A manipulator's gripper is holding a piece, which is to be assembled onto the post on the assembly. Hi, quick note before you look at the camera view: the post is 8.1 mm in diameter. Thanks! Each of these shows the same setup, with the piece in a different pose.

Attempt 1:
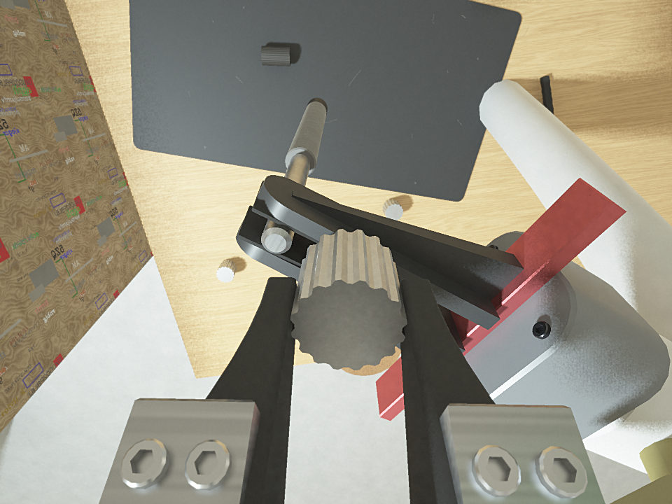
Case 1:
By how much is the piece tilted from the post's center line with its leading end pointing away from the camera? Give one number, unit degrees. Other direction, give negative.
3
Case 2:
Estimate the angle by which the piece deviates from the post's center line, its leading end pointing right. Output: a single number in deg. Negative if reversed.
1
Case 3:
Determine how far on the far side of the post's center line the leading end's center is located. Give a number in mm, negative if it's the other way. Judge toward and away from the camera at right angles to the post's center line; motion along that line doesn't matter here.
1
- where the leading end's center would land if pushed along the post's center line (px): (348, 257)

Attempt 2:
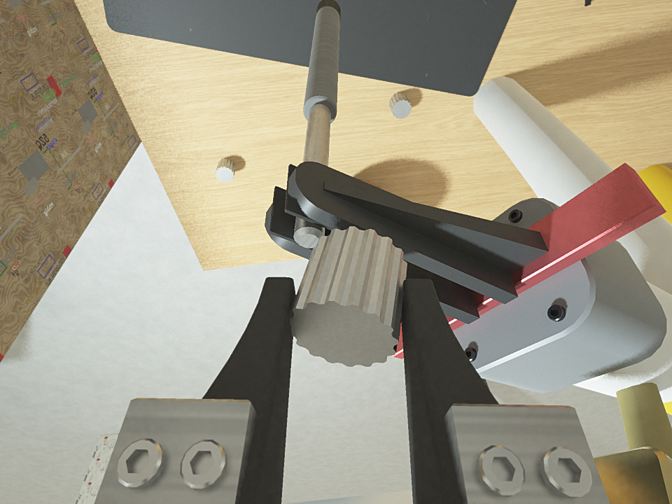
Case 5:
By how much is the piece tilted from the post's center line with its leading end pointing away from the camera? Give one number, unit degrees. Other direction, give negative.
5
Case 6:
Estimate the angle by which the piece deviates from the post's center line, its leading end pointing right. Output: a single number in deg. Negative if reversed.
11
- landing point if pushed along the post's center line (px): (358, 242)

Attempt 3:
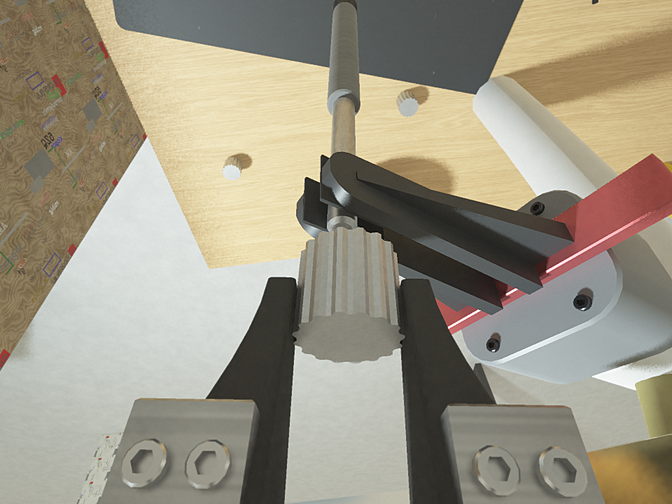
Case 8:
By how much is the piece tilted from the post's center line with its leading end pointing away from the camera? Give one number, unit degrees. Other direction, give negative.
0
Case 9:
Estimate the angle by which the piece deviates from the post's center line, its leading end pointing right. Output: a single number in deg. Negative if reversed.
0
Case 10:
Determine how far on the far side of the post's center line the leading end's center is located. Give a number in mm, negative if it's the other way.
0
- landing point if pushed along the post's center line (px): (348, 230)

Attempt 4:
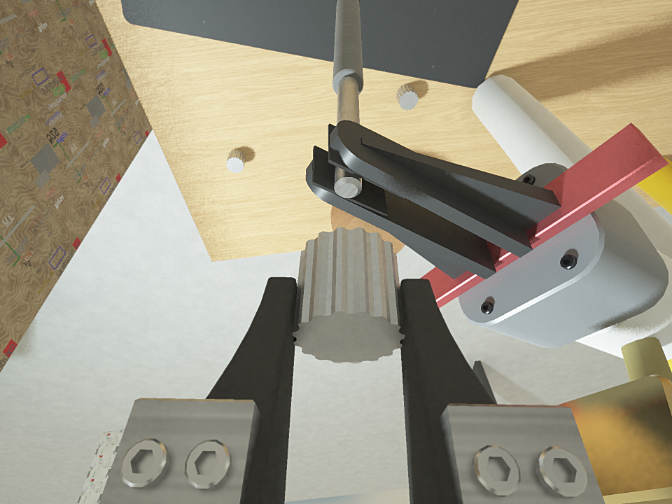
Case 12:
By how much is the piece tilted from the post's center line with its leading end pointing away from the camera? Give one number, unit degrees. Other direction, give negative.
0
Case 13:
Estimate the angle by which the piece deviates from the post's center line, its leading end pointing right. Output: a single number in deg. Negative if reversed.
0
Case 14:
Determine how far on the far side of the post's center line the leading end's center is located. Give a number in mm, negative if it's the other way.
0
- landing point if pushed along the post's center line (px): (348, 190)

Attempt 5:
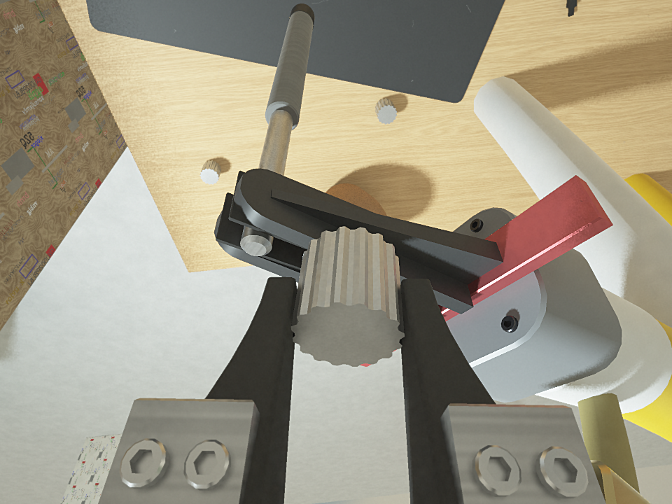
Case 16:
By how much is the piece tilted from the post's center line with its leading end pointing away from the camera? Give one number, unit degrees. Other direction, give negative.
5
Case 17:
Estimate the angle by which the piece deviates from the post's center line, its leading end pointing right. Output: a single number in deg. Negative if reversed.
3
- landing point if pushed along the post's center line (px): (350, 250)

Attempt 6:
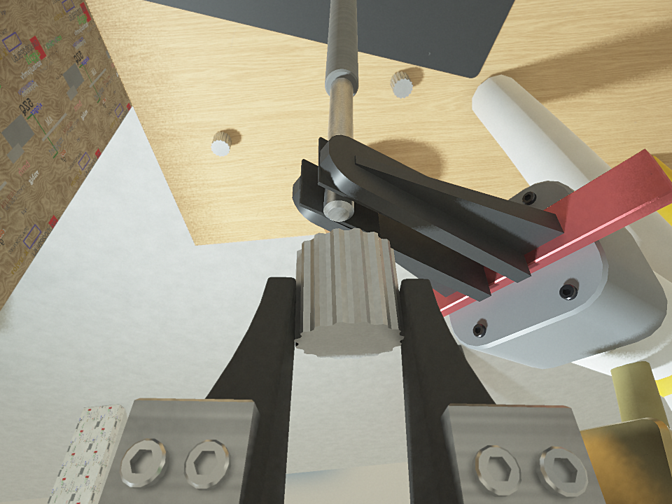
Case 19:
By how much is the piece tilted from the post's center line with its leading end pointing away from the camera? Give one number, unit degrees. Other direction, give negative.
-5
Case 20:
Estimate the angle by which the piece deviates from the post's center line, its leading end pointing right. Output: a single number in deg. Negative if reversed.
-3
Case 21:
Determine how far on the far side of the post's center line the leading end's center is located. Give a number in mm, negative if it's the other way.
1
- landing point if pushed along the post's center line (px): (345, 217)

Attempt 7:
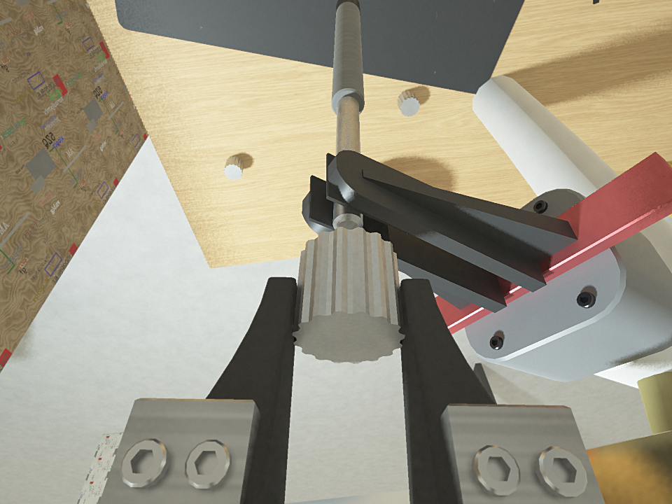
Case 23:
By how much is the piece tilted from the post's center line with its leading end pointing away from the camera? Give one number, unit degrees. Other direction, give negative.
0
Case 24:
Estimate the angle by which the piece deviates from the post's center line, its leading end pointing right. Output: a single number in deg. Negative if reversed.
0
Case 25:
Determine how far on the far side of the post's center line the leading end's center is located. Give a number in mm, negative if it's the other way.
0
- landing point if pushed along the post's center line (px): (348, 227)

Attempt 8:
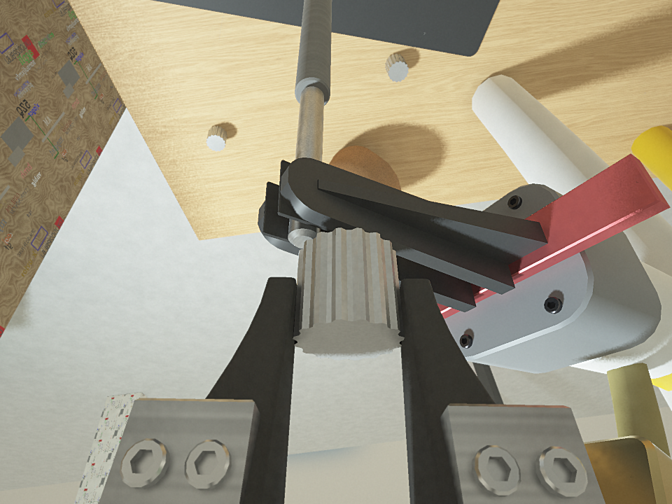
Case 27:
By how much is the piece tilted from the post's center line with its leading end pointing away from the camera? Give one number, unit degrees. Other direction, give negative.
0
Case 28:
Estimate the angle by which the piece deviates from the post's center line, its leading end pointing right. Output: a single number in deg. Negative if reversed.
0
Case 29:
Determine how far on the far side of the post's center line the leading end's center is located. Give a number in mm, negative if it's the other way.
-1
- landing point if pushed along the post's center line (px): (346, 241)
